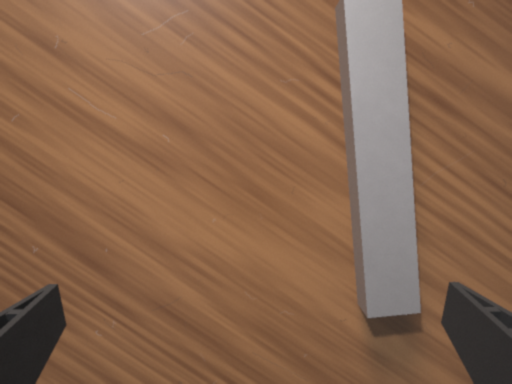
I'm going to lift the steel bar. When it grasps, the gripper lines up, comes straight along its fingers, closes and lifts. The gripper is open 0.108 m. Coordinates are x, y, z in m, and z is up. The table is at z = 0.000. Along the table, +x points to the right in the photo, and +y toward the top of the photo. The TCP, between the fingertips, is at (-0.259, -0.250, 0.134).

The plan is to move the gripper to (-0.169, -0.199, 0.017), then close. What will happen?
It's held firmly, and lifts cleanly.

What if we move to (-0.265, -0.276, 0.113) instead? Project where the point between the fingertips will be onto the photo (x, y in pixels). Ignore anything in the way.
(235, 354)

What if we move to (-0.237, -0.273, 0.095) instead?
(311, 322)

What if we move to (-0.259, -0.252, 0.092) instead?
(254, 268)

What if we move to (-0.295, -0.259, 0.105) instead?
(153, 298)

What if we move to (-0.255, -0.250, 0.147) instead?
(271, 322)

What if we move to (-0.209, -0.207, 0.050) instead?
(357, 152)

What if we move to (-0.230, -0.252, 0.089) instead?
(327, 266)
